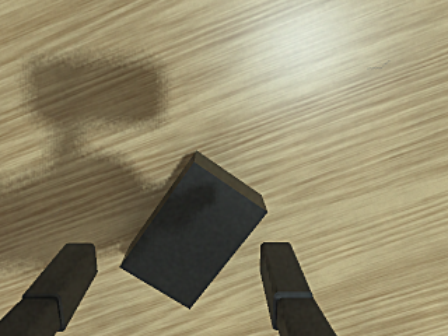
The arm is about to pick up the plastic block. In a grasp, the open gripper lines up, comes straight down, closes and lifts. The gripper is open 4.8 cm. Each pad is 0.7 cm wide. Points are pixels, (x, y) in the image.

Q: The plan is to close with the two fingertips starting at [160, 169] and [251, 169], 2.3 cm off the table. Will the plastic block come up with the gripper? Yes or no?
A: No
